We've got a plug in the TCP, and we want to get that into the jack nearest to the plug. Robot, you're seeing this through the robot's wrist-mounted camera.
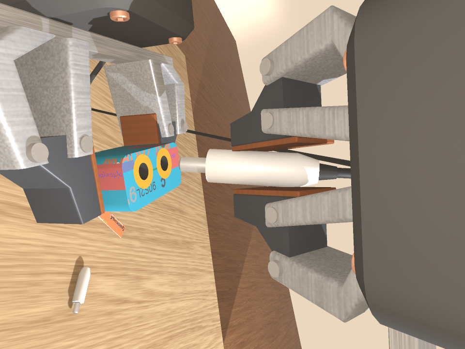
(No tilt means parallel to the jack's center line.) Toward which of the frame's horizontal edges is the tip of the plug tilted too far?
Toward the top edge
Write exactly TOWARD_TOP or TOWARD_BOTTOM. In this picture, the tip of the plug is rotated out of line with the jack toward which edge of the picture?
TOWARD_TOP
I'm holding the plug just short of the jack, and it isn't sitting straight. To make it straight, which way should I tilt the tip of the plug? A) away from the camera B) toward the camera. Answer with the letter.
A
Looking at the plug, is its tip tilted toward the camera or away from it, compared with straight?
toward
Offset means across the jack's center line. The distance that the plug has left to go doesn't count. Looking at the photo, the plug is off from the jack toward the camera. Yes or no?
Yes
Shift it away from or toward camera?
Away
